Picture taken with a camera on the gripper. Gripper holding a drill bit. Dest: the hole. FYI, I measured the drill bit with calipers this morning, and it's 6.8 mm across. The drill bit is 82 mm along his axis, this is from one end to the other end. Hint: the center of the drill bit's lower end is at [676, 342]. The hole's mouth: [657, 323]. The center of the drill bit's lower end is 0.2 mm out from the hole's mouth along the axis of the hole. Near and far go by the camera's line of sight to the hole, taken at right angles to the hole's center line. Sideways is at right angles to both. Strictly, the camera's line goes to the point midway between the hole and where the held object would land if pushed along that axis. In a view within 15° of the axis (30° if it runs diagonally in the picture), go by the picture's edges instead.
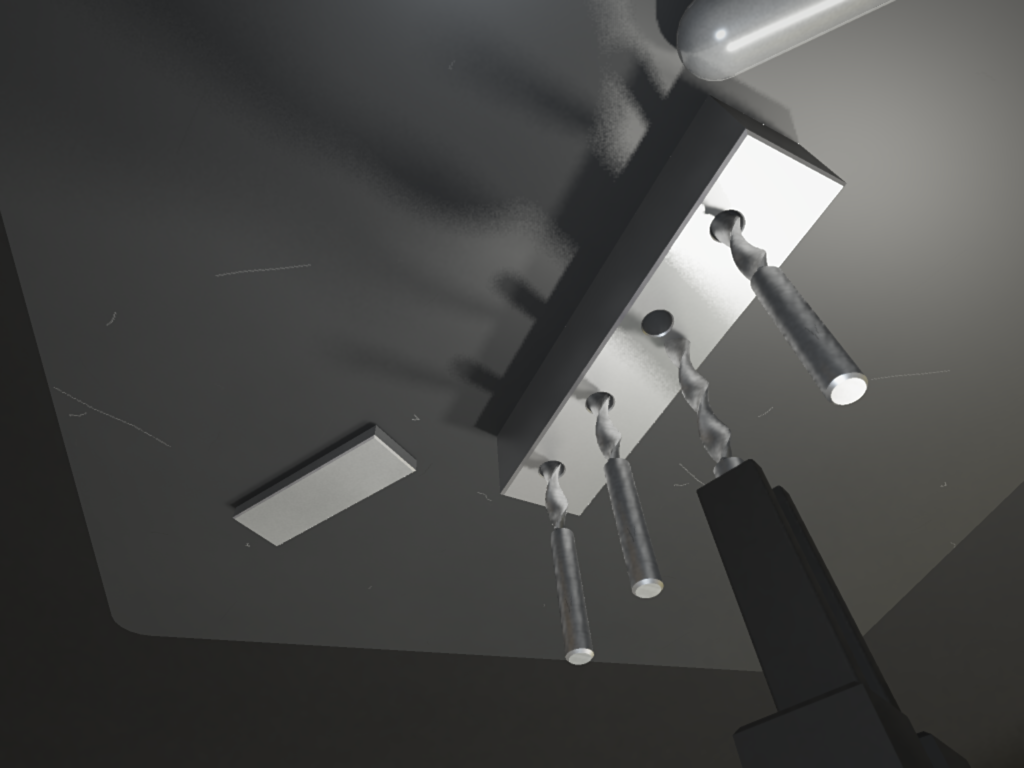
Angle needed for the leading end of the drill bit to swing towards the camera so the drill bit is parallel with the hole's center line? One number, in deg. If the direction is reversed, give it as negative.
0

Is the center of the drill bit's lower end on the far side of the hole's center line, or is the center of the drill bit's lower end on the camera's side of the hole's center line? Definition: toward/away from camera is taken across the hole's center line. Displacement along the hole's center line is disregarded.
far side

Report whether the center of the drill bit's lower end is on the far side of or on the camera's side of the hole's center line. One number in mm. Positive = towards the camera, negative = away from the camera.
-8.4
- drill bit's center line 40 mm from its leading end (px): [721, 448]
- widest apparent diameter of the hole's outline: 31 px
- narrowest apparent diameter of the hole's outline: 24 px
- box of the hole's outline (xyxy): [642, 310, 672, 336]
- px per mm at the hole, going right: 3.9
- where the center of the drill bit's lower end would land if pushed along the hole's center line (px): [676, 342]
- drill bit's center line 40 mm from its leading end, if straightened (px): [723, 447]
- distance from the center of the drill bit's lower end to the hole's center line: 8.8 mm
